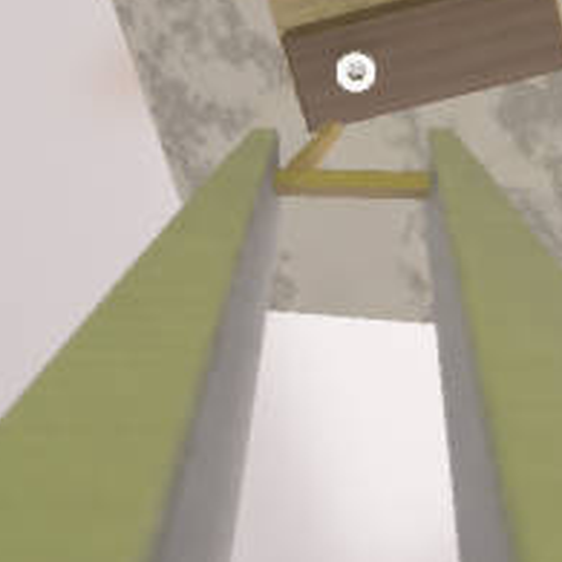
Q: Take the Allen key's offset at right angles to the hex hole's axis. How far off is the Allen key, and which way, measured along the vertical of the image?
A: 1.7 mm toward the top
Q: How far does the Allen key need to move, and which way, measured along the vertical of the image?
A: 1.7 mm toward the bottom
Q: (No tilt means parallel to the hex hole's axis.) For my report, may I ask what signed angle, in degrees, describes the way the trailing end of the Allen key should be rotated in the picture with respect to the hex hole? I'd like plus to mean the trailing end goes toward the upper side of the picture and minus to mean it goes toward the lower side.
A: -10°
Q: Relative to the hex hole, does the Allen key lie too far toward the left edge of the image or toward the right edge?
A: It lies too far toward the left edge.
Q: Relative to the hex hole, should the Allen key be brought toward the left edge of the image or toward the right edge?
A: It should be brought toward the right edge.
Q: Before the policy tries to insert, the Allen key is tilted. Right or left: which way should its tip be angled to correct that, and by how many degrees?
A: Left, 3 degrees
